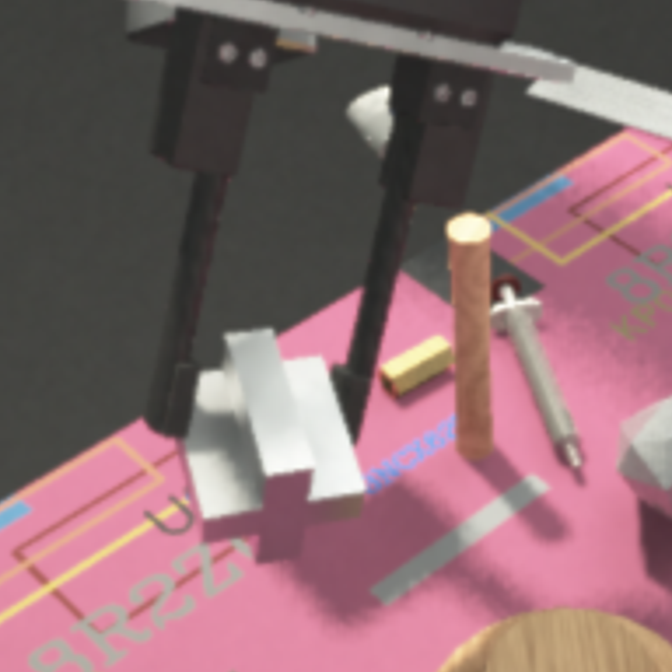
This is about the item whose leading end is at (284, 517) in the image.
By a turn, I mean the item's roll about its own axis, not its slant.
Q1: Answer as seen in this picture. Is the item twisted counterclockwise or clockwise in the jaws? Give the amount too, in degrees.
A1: Counterclockwise, 19°
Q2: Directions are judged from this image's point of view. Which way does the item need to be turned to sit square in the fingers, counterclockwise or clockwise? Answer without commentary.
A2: Clockwise
